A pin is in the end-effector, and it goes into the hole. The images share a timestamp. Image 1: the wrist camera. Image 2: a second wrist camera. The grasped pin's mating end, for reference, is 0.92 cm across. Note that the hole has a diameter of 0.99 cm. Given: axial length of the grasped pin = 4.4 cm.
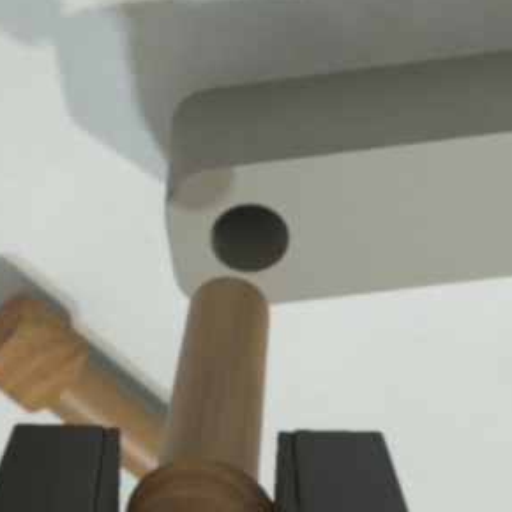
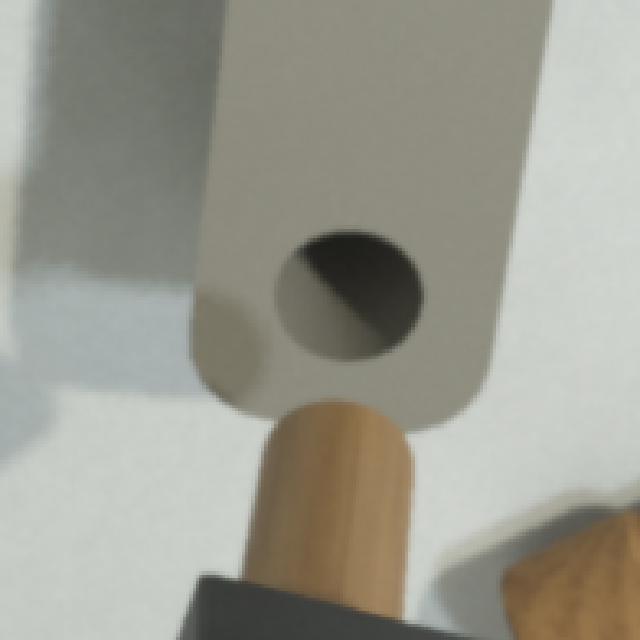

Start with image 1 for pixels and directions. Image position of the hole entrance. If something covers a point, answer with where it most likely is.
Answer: [249, 238]
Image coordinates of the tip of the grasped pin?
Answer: [229, 313]
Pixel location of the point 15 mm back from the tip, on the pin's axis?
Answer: [218, 396]
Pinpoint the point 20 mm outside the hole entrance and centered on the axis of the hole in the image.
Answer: [253, 339]
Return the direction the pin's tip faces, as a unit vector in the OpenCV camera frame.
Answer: [0.07, -0.27, 0.96]
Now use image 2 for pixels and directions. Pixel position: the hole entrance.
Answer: [349, 296]
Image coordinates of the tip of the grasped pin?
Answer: [338, 464]
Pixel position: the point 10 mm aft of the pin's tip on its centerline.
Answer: [323, 578]
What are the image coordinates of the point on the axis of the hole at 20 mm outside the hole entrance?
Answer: [351, 474]
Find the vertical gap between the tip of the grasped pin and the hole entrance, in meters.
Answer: 0.0153
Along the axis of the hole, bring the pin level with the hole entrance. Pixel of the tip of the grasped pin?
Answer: [337, 330]
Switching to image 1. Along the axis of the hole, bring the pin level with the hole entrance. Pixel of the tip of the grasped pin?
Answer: [228, 238]
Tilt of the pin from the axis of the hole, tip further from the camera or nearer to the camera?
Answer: Further
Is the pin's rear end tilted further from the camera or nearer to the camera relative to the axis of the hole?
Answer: Nearer
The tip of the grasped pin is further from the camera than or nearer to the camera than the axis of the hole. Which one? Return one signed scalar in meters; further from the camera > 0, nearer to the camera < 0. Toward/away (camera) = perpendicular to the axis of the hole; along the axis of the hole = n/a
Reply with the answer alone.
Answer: -0.0001
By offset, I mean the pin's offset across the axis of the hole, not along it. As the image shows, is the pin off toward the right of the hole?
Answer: No
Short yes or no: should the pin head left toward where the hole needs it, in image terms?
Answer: No
